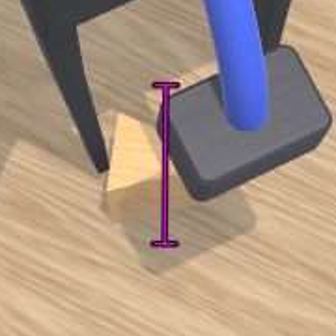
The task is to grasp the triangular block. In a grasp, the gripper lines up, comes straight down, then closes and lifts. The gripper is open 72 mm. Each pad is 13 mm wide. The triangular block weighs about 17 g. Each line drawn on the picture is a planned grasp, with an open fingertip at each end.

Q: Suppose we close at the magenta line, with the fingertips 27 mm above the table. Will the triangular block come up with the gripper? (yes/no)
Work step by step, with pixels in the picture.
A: Open fingertips: [165, 85] and [164, 243]
Way in: clear.
The fingers overlap it by 8 mm from their tips.
Width at the pads: 23 mm
Once gripped, the pads press on it about 20° from head-on.
Weight: about 17 g
Center of mass: [152, 172], 6 mm horizontally from the middle of where it's gripped
The pads can hold that.
Answer: yes
